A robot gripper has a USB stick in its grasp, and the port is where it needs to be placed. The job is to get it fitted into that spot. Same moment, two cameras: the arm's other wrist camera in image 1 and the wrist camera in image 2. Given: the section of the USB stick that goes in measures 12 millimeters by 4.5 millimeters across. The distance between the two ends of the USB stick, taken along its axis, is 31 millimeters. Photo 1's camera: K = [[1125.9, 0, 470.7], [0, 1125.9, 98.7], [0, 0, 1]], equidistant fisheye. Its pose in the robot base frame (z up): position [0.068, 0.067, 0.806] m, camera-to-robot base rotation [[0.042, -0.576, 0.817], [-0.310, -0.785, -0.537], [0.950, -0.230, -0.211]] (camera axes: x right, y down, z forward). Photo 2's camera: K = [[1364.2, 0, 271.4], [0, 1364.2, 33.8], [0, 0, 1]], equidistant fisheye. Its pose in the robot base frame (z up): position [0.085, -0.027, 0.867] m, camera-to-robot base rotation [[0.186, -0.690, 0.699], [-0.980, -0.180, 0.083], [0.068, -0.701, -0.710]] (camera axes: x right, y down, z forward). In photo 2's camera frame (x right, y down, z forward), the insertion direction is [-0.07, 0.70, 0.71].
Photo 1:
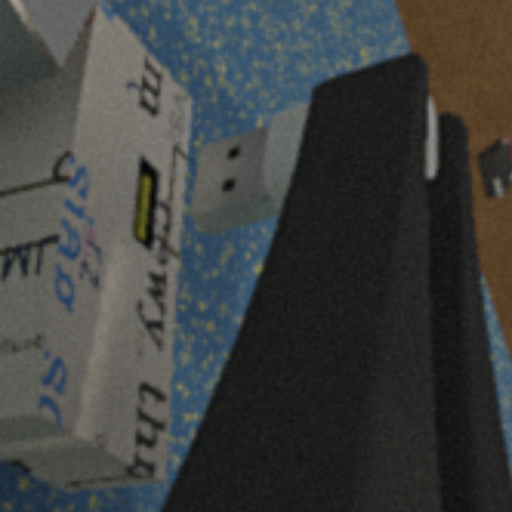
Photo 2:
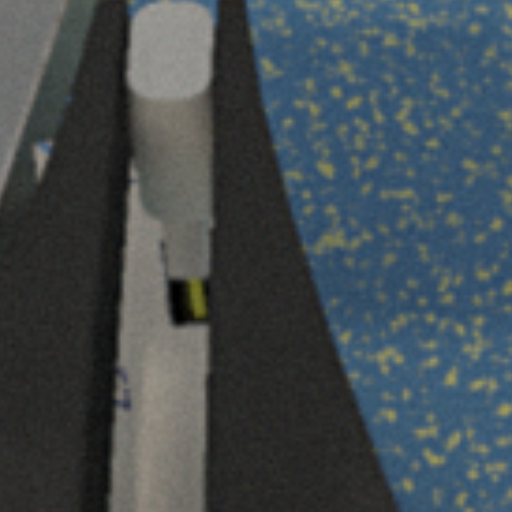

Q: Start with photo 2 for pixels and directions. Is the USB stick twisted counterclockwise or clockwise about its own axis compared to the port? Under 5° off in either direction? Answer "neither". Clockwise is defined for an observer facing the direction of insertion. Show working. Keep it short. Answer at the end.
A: Across its leading end, its midline runs from [169, 236] to [209, 235]
Matched to the port, that would run from [169, 238] to [208, 233]
So it's rolled about 9° clockwise
=> clockwise
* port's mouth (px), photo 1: [145, 203]
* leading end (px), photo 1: [203, 190]
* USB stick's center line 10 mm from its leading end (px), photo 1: [269, 170]
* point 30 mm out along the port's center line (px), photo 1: [353, 155]
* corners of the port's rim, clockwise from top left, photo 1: [140, 153], [159, 172], [152, 254], [131, 236]
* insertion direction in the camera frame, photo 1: [-0.95, 0.23, 0.21]
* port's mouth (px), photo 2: [187, 279]
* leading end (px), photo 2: [189, 235]
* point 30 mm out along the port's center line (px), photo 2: [193, 114]
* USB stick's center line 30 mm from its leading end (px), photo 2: [171, 57]
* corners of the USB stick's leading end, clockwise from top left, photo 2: [171, 194], [210, 194], [207, 279], [167, 279]
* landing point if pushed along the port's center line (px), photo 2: [187, 279]
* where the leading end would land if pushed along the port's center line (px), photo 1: [145, 203]
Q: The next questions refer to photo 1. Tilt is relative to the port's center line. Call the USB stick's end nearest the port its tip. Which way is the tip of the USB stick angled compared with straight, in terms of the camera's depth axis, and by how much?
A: Away from the camera, 4°
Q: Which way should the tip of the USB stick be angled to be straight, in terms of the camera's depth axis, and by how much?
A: Toward the camera, 4°
